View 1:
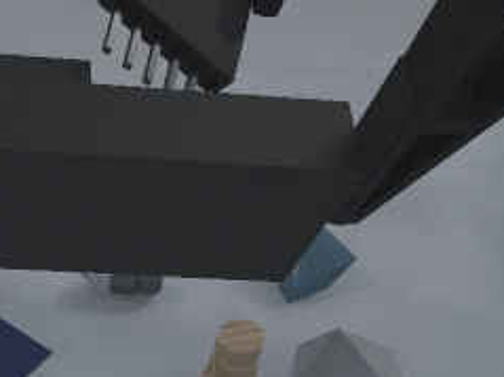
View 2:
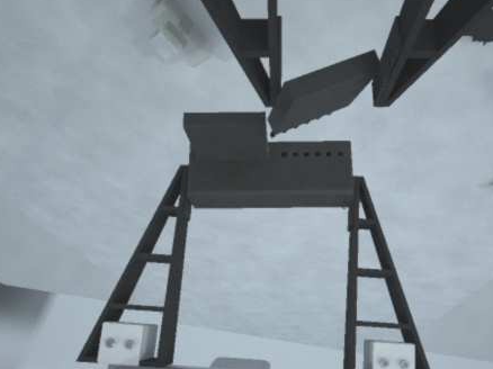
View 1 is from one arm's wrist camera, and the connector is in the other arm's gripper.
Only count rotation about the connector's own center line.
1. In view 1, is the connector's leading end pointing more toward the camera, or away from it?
toward

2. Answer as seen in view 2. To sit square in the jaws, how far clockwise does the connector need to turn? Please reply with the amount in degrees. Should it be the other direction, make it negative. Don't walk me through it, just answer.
+26
